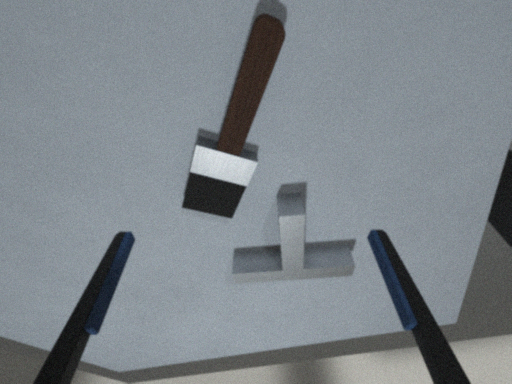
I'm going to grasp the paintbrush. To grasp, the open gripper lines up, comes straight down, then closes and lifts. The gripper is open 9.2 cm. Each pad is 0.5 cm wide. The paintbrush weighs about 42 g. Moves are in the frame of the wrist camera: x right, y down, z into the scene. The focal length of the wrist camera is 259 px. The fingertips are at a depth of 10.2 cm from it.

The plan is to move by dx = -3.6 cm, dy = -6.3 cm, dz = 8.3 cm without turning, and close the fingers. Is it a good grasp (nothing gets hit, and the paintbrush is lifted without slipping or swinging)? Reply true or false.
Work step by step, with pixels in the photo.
Open fingertips: [138, 126] and [268, 126]
Their height above the table: 0.6 cm
Way in: clear.
The fingers overlap it by 0.6 cm from their tips.
Width at the pads: 1.7 cm
Once gripped, the pads press on it head-on.
Weight: about 42 g
Center of mass: [226, 154], 2.7 cm horizontally from the middle of where it's gripped
The pads can hold that.
Answer: true
